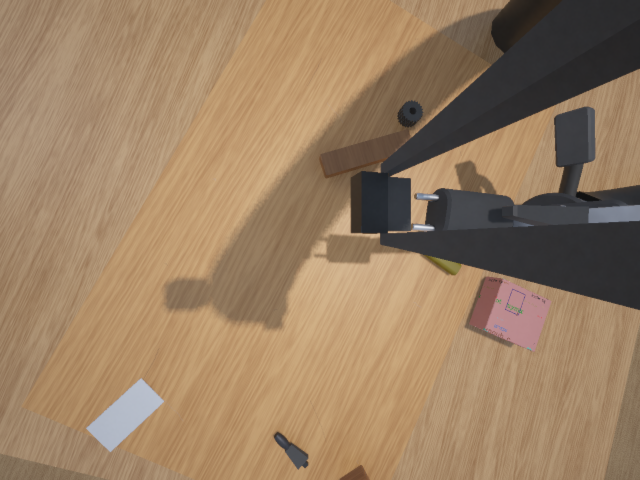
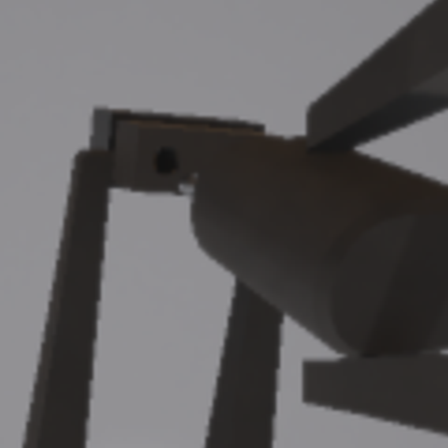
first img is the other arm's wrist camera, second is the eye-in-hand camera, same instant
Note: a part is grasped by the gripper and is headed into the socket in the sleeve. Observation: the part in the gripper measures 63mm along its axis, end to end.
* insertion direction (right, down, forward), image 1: [-0.96, 0.00, -0.27]
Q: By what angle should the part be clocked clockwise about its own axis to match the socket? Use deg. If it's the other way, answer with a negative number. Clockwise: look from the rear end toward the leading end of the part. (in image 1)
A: +6
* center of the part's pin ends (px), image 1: (413, 211)
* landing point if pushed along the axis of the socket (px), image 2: (226, 178)
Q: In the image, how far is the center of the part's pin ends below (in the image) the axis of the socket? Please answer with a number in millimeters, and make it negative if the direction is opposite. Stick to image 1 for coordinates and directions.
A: +3.1
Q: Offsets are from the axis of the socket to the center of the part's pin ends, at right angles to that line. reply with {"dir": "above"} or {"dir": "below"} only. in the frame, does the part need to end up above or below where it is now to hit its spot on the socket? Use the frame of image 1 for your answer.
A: {"dir": "above"}
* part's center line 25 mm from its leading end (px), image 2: (294, 214)
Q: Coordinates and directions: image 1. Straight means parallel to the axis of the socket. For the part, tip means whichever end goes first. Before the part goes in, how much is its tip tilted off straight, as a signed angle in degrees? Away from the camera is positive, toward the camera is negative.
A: +6°
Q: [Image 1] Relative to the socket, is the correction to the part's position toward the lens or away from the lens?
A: Away from the lens
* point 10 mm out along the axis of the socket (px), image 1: (418, 206)
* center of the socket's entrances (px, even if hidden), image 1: (404, 206)
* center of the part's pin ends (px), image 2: (234, 181)
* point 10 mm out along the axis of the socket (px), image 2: (229, 170)
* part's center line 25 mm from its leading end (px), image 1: (449, 214)
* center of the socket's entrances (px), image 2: (211, 164)
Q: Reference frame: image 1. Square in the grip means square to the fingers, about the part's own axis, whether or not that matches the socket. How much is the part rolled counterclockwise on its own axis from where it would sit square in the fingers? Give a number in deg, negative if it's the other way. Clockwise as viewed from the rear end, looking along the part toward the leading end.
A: +8
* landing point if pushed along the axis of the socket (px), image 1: (407, 211)
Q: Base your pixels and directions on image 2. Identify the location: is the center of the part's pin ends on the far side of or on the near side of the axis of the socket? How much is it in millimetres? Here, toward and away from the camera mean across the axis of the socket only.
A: 3.9 mm to the far side
